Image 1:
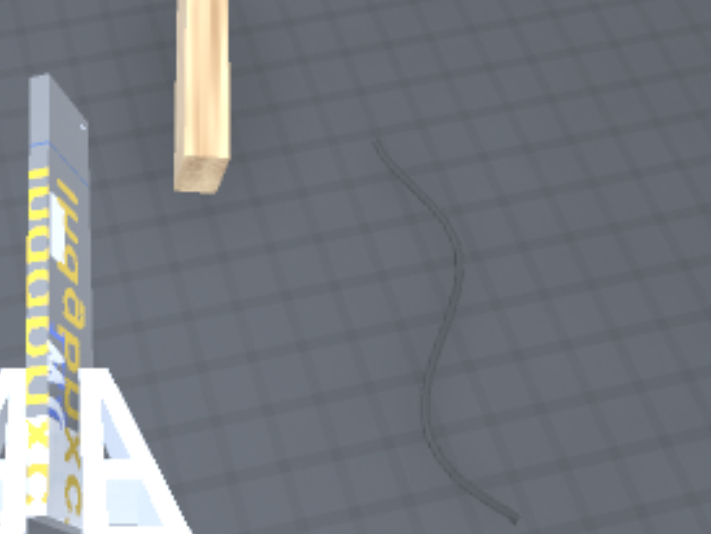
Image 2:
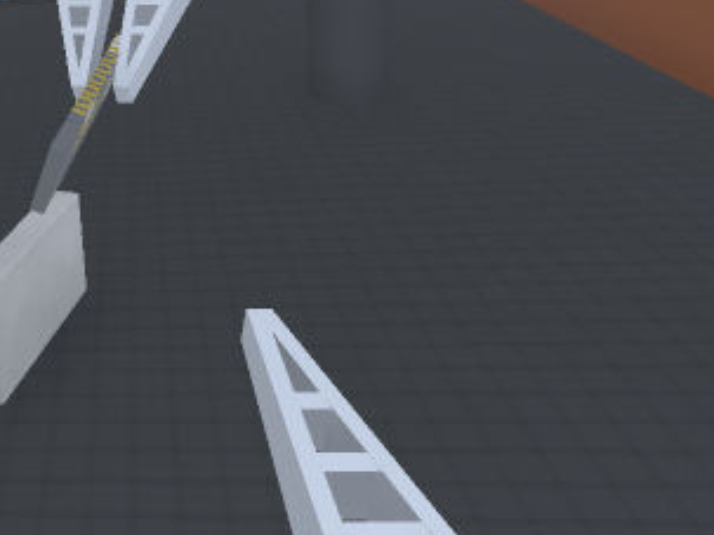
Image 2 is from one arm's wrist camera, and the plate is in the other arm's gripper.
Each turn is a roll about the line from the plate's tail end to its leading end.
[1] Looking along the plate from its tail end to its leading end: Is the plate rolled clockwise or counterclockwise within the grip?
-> Counterclockwise
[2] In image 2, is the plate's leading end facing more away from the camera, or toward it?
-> Toward
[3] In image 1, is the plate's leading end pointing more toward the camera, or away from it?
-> Away
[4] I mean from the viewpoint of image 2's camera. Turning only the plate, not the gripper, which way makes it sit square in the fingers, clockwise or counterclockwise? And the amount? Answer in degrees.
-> Counterclockwise, 23 degrees
